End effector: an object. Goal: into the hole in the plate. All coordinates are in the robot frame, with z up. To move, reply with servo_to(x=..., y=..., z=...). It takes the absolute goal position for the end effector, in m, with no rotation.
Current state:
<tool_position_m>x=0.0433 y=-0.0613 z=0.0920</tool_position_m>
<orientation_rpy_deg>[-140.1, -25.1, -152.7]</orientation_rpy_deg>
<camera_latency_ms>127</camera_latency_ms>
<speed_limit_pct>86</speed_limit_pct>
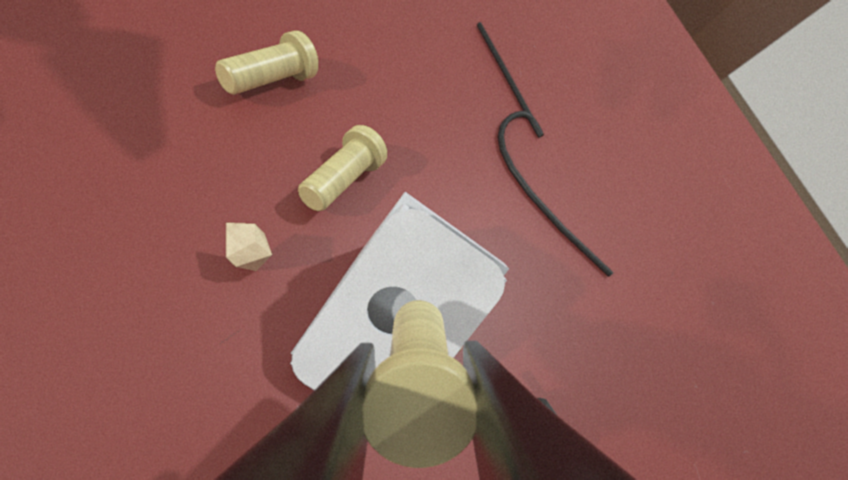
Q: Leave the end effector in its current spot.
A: servo_to(x=0.0433, y=-0.0613, z=0.0920)
